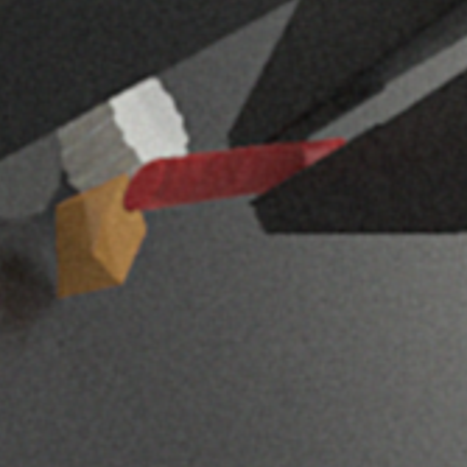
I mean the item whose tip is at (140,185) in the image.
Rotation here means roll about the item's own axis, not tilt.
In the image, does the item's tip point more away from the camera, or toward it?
Toward

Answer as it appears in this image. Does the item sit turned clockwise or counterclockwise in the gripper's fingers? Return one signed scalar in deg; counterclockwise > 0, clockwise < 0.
21
